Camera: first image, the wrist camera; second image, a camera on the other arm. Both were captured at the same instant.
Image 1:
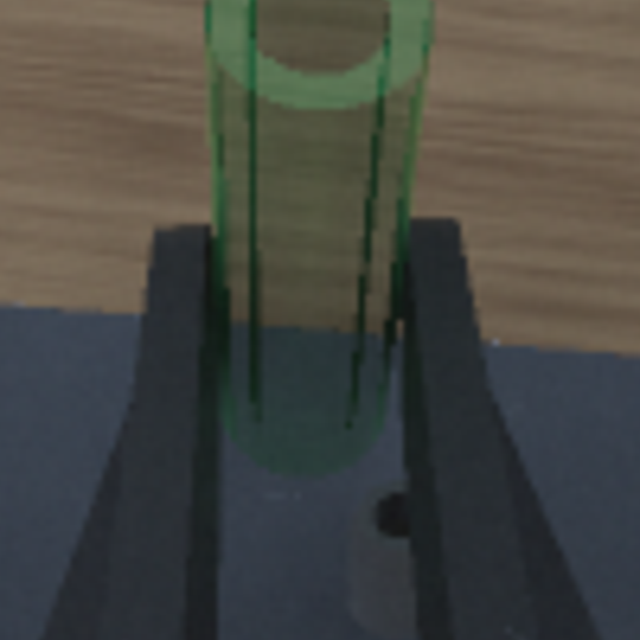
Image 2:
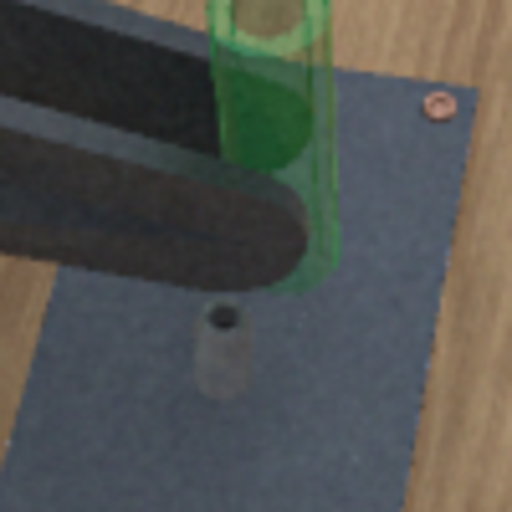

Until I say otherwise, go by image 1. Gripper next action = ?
Swing the held tubing's upper end 2° left and 4° farther from the camera, pivoting on its bottom. Shift the held tubing 8.1 mm right and 8.0 mm closer to the camera. Then push it straight on.
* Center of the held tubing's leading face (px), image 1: (303, 403)
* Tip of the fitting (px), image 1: (398, 515)
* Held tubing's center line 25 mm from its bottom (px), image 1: (310, 246)
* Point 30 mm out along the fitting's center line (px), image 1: (407, 316)
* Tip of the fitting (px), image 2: (223, 316)
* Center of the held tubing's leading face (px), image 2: (287, 251)
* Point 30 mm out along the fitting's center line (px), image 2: (223, 186)
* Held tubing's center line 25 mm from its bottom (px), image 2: (279, 143)
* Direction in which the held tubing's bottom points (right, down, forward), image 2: [0.13, 0.41, 0.90]
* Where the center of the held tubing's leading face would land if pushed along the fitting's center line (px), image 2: (286, 272)
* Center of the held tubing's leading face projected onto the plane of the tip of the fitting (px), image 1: (304, 433)
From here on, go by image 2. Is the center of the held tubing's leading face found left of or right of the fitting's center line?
Right
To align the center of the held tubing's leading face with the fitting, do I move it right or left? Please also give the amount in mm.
8.6 mm left
